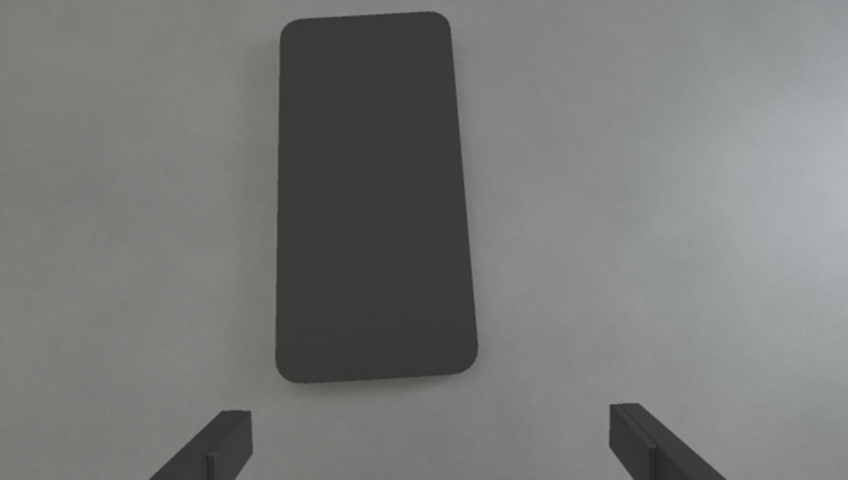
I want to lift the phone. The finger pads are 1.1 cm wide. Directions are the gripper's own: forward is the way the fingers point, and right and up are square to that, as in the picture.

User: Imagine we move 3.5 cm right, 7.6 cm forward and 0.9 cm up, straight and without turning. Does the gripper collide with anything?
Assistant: Yes.

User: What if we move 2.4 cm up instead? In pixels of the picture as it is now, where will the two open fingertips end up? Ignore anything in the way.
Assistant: (248, 338) and (609, 332)
